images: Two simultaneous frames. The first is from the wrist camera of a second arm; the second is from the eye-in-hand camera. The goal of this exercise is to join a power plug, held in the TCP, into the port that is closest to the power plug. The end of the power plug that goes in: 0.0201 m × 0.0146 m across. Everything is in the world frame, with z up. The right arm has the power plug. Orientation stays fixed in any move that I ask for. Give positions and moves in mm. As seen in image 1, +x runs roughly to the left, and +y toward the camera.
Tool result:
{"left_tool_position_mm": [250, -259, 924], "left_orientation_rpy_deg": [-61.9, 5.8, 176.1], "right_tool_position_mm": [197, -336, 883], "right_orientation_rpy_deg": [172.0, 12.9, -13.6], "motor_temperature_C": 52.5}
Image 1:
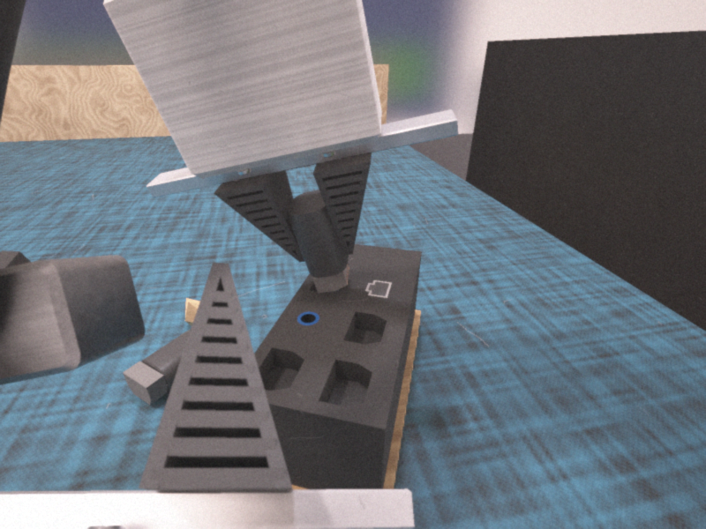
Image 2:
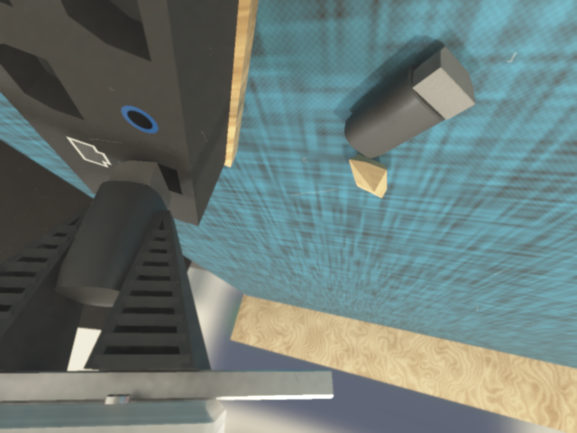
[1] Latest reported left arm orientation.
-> [-61.9, 5.8, 176.1]

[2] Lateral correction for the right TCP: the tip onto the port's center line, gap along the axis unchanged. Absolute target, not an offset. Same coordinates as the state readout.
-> [199, -340, 883]

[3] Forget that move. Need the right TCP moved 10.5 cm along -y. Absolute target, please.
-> [197, -441, 883]
